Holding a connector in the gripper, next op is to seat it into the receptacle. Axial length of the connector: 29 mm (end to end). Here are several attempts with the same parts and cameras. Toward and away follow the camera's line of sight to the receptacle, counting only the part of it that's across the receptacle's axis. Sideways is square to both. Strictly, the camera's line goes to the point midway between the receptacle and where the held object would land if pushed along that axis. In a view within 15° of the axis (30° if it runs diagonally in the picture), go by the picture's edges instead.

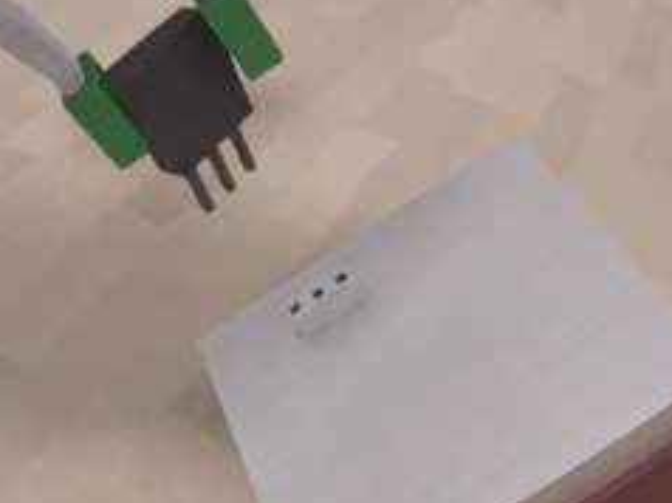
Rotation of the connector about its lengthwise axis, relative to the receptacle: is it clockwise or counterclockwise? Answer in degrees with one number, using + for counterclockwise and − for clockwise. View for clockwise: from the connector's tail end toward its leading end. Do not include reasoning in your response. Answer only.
31.0
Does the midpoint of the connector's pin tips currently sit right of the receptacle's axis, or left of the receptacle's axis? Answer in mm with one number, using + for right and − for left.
-0.6
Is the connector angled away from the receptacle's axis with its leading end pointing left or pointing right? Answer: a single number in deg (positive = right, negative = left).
-10.2
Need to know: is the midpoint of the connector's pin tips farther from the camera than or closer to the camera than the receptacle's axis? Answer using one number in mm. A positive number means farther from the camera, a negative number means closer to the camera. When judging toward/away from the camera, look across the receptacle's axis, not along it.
1.7
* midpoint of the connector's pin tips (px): (230, 188)
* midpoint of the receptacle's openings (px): (317, 292)
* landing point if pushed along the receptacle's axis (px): (310, 289)
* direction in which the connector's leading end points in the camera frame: [0.31, 0.61, 0.73]

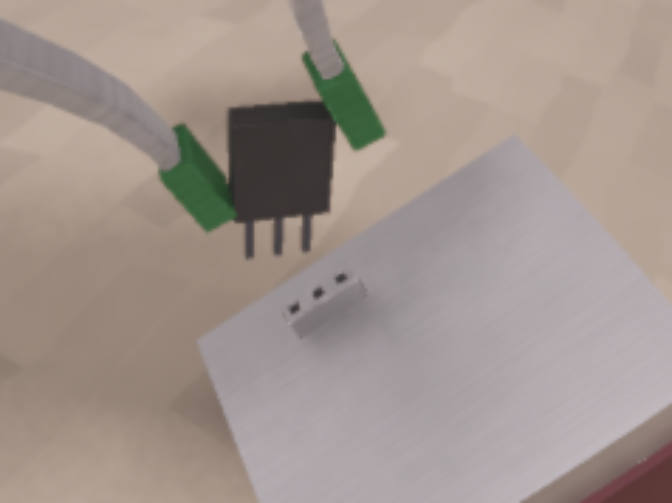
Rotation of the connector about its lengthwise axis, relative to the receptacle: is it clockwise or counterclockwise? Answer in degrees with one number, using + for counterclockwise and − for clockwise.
-7.4
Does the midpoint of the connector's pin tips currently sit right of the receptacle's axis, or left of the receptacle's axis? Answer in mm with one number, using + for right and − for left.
-1.2
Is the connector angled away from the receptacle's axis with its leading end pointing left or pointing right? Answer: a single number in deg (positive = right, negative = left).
-29.4
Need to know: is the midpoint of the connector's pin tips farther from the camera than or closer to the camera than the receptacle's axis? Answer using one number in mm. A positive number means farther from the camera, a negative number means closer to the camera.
4.7
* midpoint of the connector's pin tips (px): (277, 252)
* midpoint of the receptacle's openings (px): (317, 292)
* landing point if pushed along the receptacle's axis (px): (300, 281)
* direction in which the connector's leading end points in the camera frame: [-0.03, 0.69, 0.73]

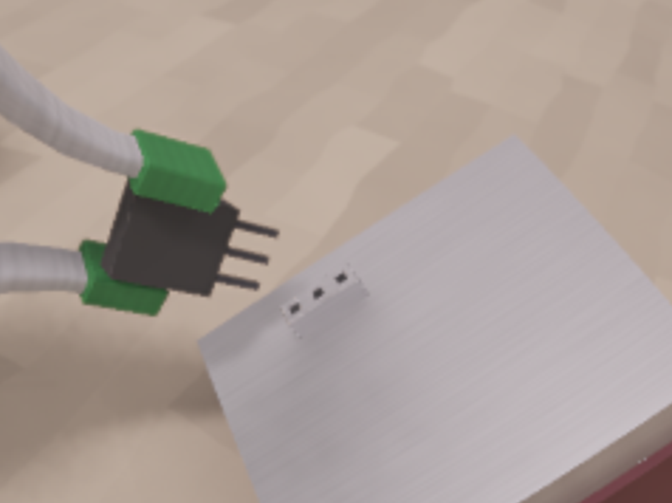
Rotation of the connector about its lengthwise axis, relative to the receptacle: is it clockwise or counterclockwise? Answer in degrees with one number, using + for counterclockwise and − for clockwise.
19.1
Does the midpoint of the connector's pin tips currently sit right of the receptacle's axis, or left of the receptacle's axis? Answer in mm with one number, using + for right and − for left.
-3.4
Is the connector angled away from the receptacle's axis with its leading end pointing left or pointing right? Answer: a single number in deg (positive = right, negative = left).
31.3
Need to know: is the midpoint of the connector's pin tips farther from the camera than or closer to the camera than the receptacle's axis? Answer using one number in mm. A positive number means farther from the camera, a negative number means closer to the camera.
6.0
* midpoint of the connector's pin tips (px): (267, 259)
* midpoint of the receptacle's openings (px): (317, 292)
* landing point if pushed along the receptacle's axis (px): (288, 285)
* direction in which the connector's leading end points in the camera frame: [0.82, 0.14, 0.56]

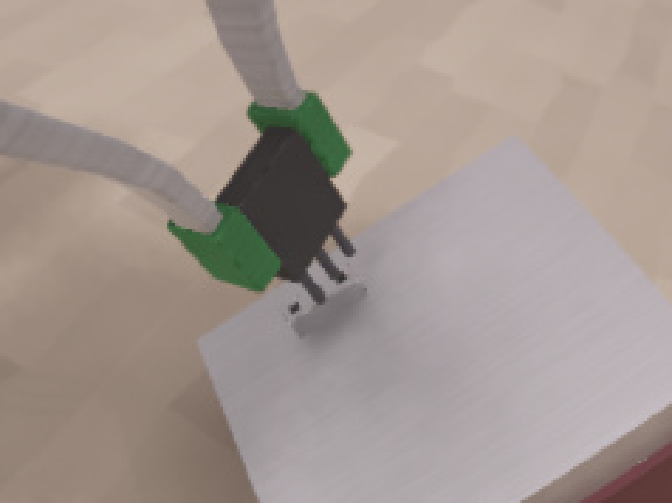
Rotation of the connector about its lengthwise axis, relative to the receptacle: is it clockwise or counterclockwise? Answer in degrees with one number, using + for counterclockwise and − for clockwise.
33.8
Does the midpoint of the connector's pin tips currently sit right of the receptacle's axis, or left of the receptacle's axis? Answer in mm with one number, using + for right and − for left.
4.4
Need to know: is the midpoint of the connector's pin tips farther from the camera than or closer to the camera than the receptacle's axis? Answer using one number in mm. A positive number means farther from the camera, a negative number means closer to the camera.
-5.2
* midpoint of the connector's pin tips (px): (336, 276)
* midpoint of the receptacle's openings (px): (317, 292)
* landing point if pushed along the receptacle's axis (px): (349, 295)
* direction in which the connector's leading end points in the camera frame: [0.46, 0.52, 0.72]

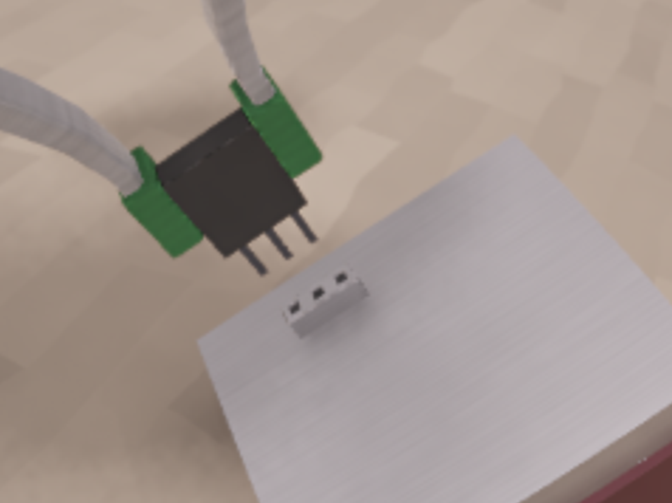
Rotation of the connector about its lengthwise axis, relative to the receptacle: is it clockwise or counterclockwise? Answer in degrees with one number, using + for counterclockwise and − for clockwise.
0.0
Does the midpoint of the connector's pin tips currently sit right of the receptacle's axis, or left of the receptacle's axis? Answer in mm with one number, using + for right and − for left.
0.0
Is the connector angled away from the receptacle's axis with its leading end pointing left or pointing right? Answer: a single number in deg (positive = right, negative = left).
0.0
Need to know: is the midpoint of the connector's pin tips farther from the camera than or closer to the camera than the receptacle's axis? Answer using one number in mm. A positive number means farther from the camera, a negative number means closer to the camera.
0.0
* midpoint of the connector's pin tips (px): (288, 255)
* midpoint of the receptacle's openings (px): (317, 292)
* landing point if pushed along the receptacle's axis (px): (317, 292)
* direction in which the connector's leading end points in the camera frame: [0.44, 0.49, 0.75]

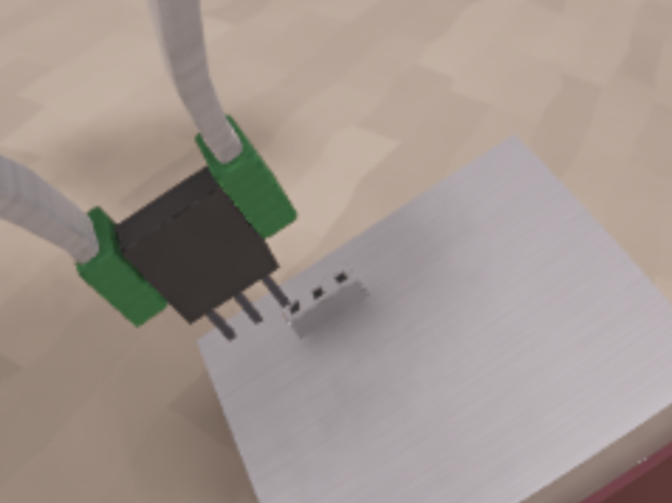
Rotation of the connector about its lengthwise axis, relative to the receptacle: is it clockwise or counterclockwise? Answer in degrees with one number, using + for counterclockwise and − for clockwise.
0.5
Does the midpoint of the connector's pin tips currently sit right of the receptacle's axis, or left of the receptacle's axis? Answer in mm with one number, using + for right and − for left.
-10.7
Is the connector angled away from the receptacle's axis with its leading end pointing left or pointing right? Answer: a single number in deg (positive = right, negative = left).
-2.1
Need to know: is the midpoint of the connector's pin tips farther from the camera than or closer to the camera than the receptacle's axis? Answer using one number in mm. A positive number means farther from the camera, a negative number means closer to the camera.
-10.4
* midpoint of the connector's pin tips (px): (258, 319)
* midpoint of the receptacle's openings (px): (317, 292)
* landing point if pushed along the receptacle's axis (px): (300, 364)
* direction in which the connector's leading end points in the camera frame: [0.41, 0.51, 0.76]

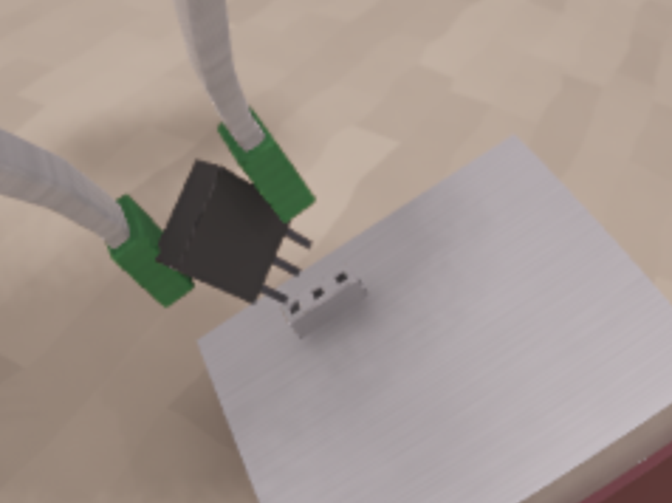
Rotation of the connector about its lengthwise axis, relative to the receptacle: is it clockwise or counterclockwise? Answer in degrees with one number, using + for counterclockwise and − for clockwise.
30.7
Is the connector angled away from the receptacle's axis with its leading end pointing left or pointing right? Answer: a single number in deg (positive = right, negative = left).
14.1
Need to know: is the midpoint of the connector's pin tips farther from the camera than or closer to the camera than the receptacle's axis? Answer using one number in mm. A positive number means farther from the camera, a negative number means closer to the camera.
-3.4
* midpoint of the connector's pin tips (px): (296, 271)
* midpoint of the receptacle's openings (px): (317, 292)
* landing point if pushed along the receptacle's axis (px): (323, 305)
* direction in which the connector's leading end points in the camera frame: [0.55, 0.23, 0.80]
